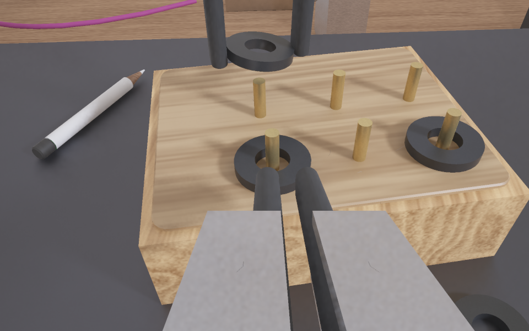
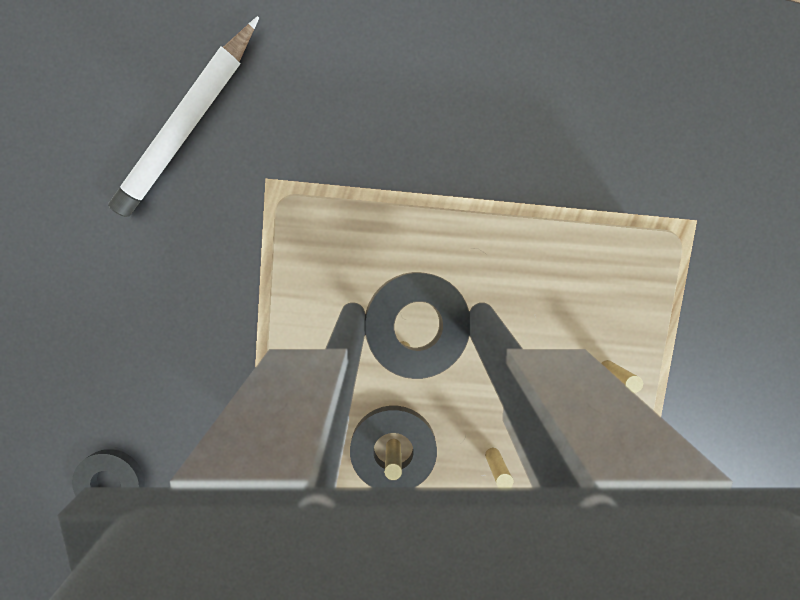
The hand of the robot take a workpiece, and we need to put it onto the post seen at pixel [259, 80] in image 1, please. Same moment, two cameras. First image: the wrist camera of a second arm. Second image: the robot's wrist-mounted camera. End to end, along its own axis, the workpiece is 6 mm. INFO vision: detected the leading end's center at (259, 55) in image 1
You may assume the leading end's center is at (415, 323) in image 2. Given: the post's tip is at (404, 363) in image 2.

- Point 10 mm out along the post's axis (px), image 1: (258, 63)
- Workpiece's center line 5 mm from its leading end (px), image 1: (260, 47)
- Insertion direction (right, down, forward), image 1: [0.02, 0.72, 0.69]
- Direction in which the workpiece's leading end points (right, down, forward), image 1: [-0.11, 0.76, 0.64]
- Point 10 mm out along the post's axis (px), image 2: (404, 370)
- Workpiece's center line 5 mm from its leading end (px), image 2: (418, 326)
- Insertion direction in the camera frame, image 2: [0.00, -0.13, 0.99]
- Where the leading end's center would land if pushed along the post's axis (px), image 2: (415, 321)
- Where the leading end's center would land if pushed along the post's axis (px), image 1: (259, 64)

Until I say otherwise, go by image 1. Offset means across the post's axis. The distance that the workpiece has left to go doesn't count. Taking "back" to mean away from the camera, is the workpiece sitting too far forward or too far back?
too far back

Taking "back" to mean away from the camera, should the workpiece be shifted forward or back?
forward

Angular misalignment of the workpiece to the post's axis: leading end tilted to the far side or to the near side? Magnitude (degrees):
Near side, 3.4°

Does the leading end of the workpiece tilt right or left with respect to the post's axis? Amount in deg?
Left, 7.9°

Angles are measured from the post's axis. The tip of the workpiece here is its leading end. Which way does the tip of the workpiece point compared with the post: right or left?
Left
